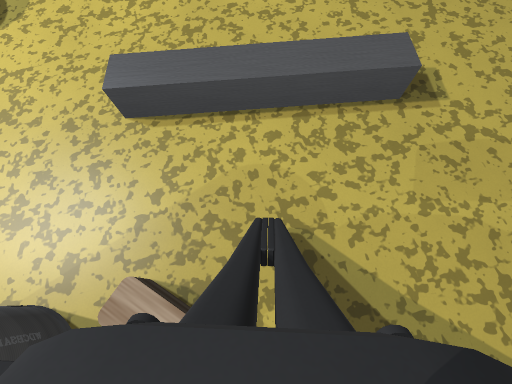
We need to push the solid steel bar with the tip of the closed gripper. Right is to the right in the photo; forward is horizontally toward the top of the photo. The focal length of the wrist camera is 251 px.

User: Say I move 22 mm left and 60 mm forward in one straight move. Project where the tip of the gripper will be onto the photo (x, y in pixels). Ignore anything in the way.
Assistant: (224, 115)

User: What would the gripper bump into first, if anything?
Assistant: Nothing
